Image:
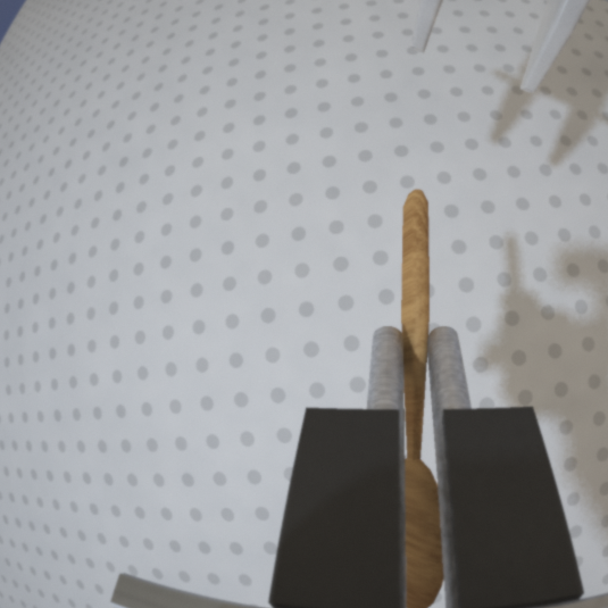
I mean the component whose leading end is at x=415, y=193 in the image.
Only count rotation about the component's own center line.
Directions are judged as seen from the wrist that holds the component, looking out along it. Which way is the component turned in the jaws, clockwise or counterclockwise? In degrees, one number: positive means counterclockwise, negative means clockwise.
-31
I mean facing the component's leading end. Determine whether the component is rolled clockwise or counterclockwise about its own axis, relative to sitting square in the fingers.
Counterclockwise
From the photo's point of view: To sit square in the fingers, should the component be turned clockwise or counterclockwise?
Counterclockwise
